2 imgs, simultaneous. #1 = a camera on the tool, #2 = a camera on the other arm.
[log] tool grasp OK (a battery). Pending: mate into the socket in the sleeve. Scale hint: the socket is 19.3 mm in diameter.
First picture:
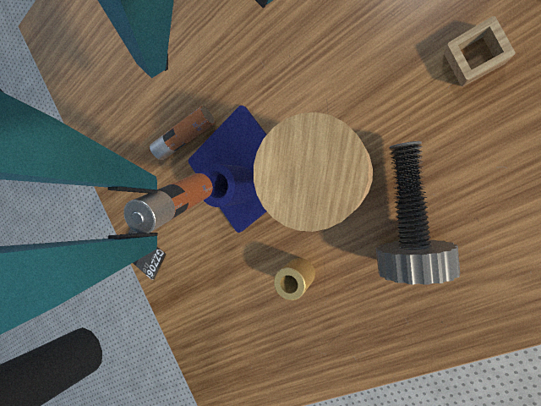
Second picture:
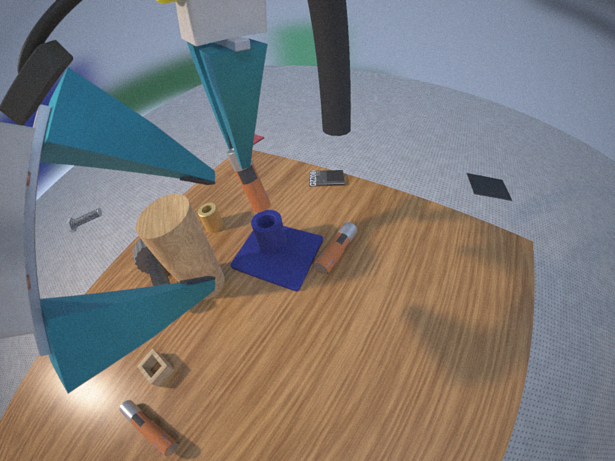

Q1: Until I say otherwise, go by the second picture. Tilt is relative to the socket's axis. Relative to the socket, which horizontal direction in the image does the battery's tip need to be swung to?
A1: Left
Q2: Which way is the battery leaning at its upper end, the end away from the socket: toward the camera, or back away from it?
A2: Back away from it
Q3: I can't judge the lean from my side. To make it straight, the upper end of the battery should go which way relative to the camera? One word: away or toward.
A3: toward
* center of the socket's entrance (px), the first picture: [215, 185]
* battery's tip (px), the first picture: [200, 186]
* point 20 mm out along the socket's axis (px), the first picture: [200, 186]
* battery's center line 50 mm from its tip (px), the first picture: [157, 208]
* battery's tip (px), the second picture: [262, 206]
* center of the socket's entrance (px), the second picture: [266, 220]
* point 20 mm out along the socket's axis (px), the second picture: [262, 206]
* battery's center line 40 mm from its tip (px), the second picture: [246, 172]
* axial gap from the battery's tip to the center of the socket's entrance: 20 mm
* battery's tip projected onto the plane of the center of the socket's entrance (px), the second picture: [266, 220]
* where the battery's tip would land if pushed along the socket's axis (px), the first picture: [216, 185]
